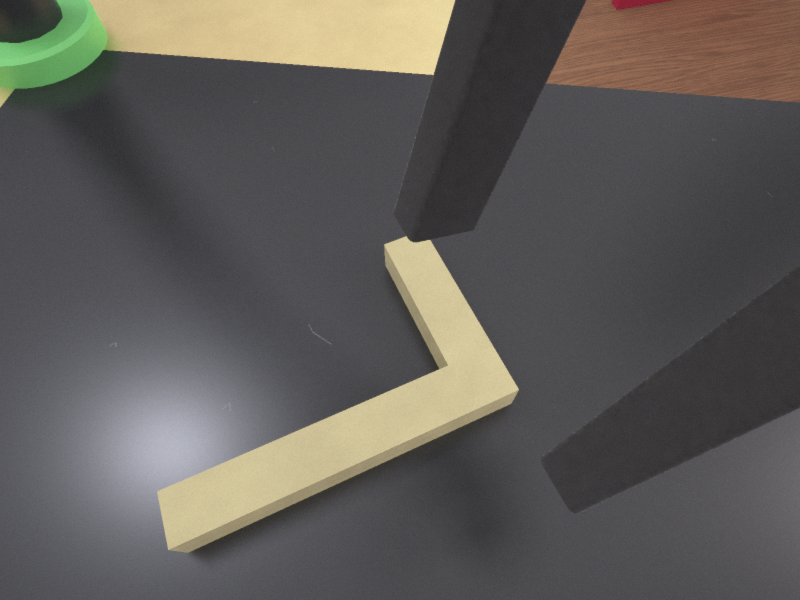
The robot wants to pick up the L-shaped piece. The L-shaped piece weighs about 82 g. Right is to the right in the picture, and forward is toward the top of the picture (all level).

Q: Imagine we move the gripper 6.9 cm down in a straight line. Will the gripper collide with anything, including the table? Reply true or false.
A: false
